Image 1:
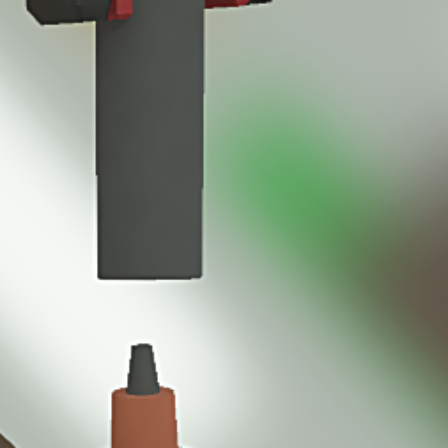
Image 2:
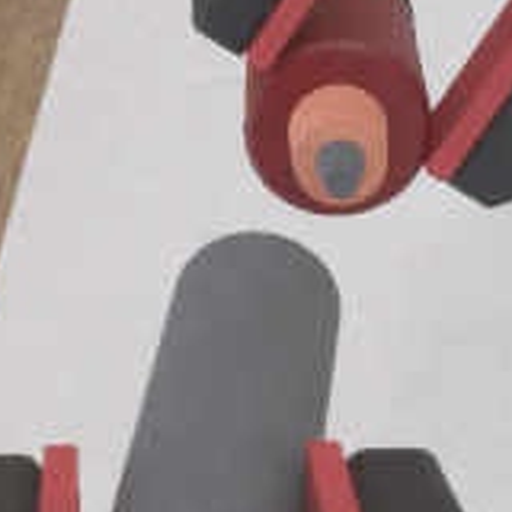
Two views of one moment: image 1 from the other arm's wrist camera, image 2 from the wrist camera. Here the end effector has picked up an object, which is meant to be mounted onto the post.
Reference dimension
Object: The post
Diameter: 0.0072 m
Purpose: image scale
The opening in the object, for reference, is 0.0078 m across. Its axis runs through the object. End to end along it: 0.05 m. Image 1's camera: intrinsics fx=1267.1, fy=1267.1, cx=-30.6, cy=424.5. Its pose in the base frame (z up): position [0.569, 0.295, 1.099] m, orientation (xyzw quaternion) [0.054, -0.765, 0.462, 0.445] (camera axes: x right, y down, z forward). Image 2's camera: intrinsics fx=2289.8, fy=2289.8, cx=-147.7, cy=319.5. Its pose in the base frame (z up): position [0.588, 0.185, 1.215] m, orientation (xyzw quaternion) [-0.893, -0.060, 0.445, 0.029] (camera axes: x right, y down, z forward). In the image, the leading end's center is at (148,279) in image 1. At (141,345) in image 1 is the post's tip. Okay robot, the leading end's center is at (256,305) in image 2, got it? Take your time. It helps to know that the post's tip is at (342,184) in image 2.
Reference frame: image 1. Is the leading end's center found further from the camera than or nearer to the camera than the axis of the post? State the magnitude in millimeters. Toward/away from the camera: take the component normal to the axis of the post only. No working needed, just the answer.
further, 8.8 mm

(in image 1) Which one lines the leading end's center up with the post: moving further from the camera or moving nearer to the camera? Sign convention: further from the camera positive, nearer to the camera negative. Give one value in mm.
-8.8

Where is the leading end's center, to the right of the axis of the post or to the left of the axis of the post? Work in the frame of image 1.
right

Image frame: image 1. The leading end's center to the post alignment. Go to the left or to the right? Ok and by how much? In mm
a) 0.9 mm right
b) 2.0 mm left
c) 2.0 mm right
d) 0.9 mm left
d

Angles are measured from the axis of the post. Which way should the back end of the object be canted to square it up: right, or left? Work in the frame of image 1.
It should be canted left.

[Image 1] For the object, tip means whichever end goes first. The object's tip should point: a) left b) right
b

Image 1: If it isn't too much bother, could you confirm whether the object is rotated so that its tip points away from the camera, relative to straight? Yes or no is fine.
No
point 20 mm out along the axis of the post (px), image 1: (136,145)
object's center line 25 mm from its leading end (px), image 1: (149,40)
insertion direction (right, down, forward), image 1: [0.06, 0.97, 0.23]
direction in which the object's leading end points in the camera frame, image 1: [0.01, 0.99, 0.13]
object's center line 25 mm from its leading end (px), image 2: (218,489)
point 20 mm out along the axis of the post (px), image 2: (351,290)
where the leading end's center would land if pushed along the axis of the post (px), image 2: (257,275)
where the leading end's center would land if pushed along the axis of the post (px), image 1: (150,330)

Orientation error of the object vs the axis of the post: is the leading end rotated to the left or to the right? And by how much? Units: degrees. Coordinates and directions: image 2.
right, 5 deg

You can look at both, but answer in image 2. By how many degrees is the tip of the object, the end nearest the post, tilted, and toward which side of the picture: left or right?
5° to the right
